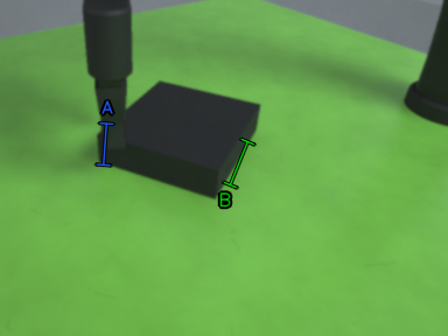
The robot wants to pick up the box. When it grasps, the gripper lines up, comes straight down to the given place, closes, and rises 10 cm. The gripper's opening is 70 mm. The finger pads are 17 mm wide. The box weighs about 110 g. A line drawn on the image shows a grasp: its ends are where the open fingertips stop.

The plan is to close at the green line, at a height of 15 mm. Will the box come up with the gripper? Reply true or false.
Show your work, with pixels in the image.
Open fingertips: (230, 184) and (247, 141)
Way in: a finger hits the box at (241, 123).
Answer: false
